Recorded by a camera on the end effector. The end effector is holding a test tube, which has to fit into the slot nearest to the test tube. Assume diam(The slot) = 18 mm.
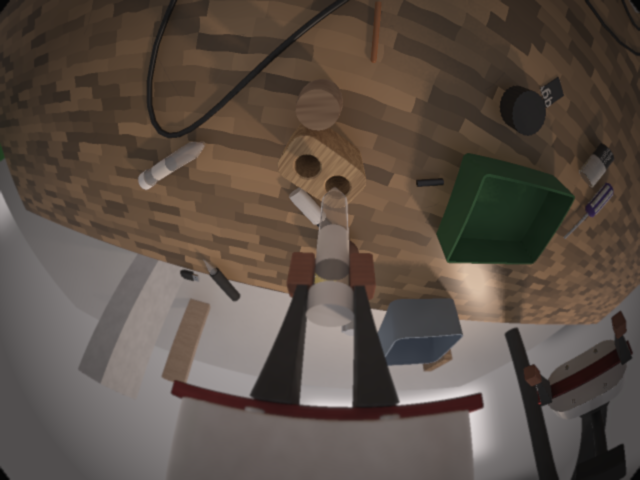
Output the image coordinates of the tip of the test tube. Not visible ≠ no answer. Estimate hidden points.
(334, 190)
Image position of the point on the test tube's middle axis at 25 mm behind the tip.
(334, 212)
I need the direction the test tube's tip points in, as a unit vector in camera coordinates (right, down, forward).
[0.07, -0.68, 0.73]
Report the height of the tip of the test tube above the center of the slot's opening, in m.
0.0078
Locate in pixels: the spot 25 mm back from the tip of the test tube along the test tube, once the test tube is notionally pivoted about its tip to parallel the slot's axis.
(334, 212)
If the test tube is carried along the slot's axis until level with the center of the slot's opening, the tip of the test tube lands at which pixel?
(335, 184)
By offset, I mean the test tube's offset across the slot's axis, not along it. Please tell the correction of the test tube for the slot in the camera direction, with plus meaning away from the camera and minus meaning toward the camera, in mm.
+2.5 mm
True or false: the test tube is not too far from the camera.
True
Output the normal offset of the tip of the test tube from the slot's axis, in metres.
0.0030
